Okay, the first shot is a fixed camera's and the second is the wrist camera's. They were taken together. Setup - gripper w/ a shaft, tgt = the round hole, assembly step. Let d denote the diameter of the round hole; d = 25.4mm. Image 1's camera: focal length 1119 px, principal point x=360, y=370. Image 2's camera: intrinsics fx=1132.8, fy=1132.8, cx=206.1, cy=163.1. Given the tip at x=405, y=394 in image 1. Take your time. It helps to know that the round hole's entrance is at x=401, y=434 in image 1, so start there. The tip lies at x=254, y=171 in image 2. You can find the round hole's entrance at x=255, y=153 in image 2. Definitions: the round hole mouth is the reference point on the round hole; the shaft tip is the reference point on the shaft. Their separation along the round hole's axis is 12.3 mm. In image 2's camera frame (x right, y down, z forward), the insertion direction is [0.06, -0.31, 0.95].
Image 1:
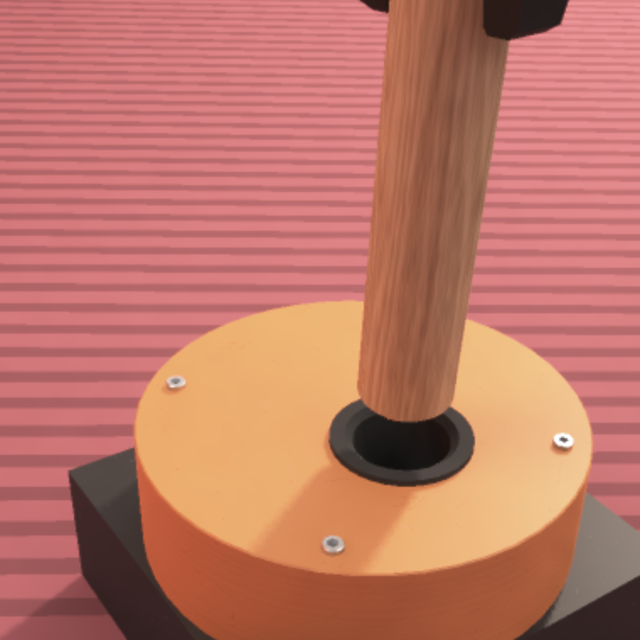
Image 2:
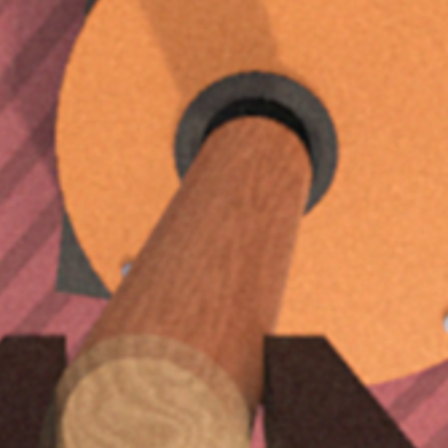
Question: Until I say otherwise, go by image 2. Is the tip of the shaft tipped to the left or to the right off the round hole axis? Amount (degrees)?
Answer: Right, 5 deg
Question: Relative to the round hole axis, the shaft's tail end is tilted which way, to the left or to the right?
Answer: Left
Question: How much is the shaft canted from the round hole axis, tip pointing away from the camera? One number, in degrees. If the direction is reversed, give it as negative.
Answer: 2
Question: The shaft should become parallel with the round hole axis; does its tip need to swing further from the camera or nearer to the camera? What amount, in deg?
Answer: Nearer, 2 deg
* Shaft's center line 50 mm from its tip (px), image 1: x=425, y=223
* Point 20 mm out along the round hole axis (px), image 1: x=406, y=369
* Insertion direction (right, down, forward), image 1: [-0.04, 0.83, 0.56]
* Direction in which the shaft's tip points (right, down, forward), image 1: [-0.07, 0.77, 0.63]
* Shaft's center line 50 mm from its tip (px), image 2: x=222, y=250
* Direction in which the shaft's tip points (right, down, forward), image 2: [0.15, -0.27, 0.95]
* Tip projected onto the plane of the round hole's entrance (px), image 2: x=255, y=153
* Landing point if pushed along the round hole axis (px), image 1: x=402, y=434
